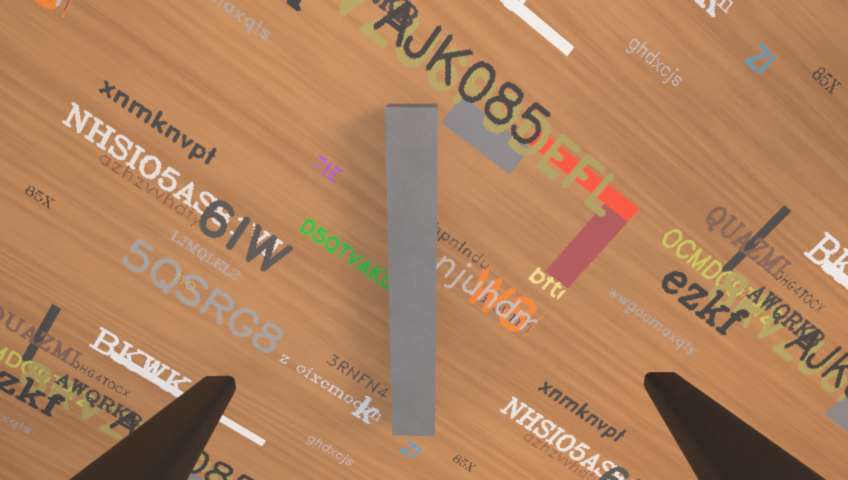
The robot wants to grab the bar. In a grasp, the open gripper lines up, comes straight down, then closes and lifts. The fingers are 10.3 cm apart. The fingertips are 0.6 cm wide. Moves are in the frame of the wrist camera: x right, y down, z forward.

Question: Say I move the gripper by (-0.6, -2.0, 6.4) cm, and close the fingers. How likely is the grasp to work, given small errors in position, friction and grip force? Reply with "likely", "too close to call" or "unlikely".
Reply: likely

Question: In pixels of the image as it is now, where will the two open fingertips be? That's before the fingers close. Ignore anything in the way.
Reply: (279, 284) and (556, 280)
